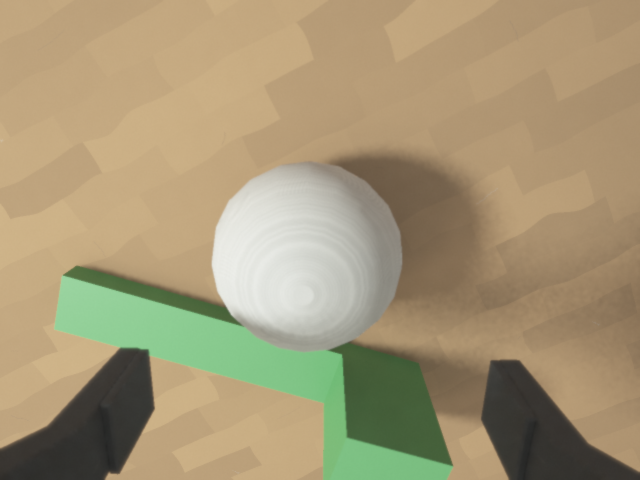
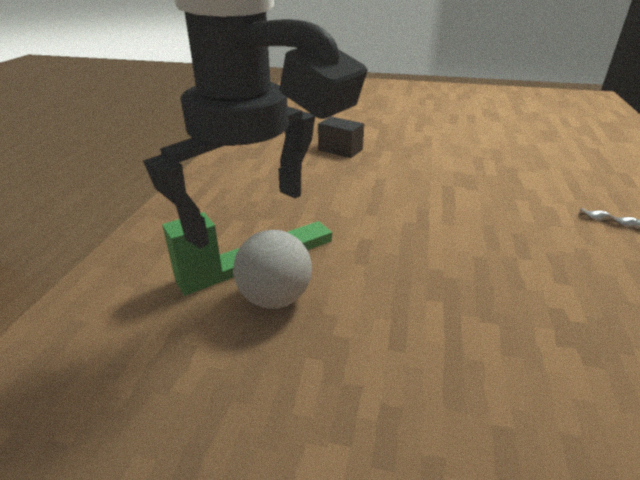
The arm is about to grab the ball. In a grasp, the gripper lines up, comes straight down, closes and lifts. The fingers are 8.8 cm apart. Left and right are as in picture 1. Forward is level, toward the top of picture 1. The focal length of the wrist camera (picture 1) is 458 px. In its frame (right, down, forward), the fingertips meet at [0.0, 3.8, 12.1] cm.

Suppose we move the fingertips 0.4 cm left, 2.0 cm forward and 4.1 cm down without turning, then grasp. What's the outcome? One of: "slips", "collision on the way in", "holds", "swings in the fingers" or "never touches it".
holds

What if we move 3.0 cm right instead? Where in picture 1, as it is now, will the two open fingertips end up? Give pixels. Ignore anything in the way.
[265, 380] and [599, 390]

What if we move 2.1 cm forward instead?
[143, 308] and [493, 319]

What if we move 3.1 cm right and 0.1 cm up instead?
[268, 382] and [604, 393]
